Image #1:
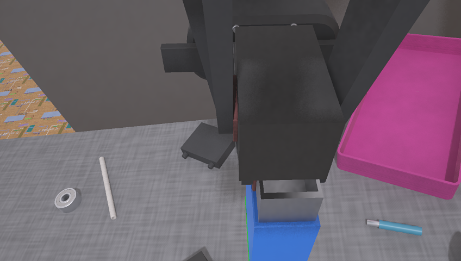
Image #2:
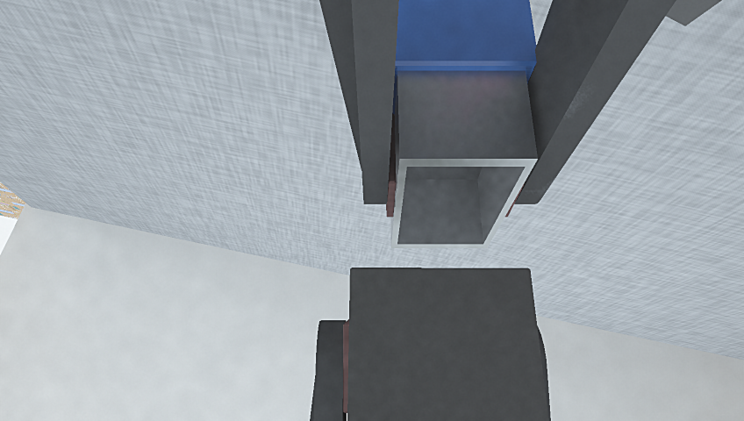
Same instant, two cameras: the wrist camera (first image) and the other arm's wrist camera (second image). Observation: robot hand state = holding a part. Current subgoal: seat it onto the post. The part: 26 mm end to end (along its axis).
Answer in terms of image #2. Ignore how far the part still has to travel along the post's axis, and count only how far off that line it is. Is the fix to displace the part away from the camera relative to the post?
No
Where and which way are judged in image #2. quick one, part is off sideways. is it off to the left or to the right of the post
to the left
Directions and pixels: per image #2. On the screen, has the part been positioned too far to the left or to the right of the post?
It has been positioned too far to the left.
